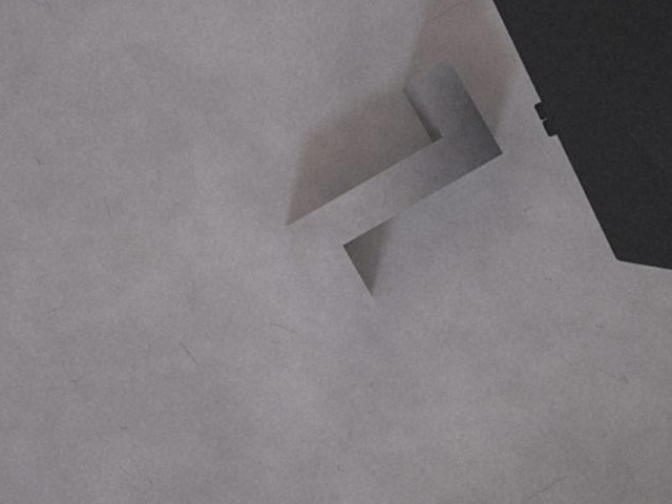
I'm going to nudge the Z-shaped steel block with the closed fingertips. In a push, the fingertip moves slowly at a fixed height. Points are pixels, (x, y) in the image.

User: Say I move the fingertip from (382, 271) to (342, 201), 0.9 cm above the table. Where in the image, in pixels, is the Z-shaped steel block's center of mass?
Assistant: (389, 192)

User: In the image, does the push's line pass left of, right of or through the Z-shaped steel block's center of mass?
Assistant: Left of it

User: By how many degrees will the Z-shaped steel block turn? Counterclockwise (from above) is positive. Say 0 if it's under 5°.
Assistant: -22
